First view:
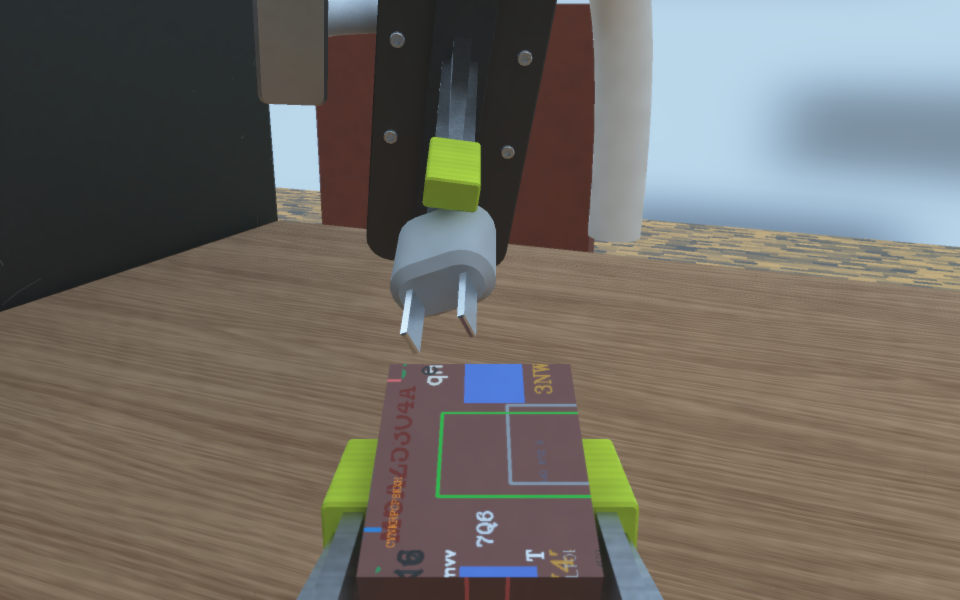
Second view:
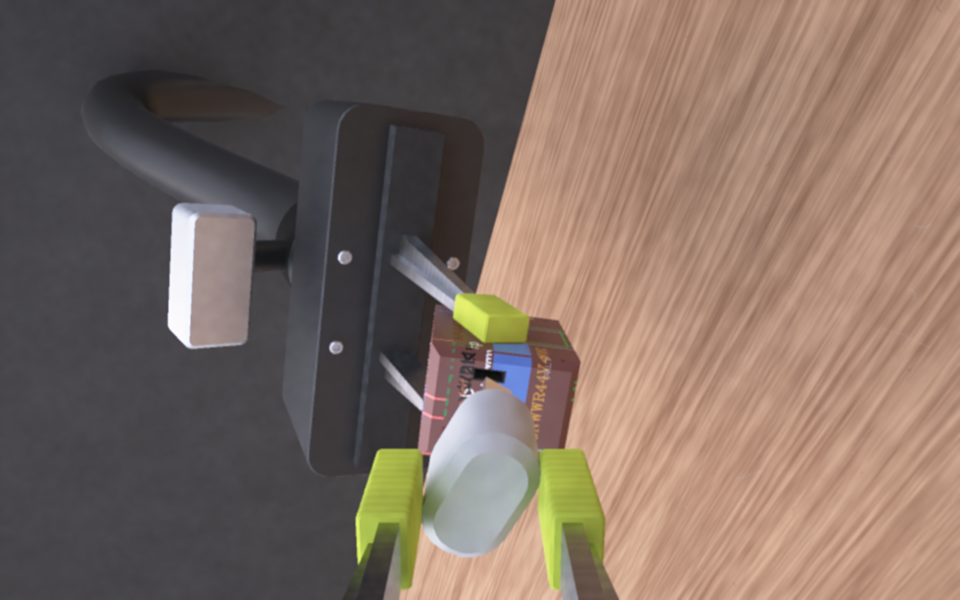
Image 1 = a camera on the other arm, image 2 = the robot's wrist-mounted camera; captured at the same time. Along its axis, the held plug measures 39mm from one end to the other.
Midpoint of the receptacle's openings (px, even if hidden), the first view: (463, 417)
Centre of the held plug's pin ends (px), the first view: (437, 336)
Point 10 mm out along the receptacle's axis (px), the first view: (464, 380)
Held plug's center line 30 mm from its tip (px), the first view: (445, 252)
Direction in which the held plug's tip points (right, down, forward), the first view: [-0.01, 0.63, -0.78]
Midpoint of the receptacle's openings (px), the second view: (485, 399)
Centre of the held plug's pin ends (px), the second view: (482, 409)
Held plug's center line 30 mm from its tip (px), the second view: (480, 476)
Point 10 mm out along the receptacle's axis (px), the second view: (487, 415)
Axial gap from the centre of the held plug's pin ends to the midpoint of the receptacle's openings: 20.5 mm
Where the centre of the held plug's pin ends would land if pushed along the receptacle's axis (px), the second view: (478, 377)
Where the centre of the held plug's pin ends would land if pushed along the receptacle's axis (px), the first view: (432, 408)

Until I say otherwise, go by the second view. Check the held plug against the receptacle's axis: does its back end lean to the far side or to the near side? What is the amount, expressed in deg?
0°

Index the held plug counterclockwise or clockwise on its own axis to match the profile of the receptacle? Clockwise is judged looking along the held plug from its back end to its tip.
Counterclockwise

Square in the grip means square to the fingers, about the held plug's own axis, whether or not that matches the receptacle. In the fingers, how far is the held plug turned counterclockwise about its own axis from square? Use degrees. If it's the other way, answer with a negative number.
-30

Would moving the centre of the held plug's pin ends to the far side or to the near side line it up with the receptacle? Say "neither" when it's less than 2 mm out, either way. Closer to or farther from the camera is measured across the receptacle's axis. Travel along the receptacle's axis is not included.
Far side

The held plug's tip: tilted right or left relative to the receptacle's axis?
Right

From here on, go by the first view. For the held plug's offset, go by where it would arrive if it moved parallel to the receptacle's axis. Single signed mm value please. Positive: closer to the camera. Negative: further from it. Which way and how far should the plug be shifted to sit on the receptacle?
-2.1
